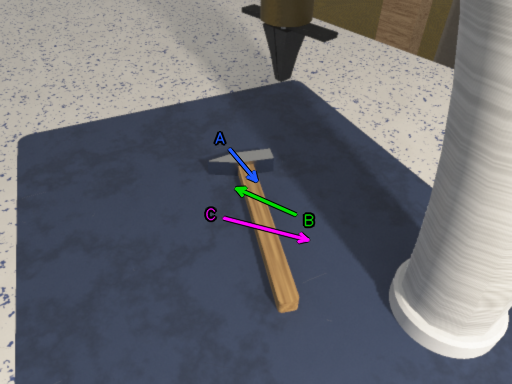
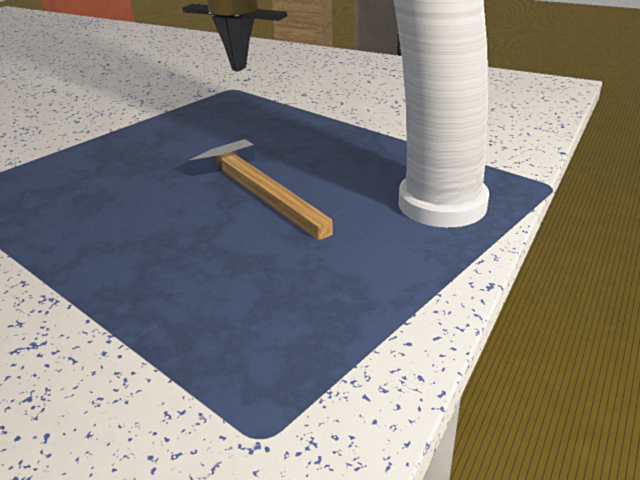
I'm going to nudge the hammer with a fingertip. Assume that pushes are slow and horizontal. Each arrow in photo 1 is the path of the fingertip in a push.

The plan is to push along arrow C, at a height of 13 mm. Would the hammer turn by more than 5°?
Yes
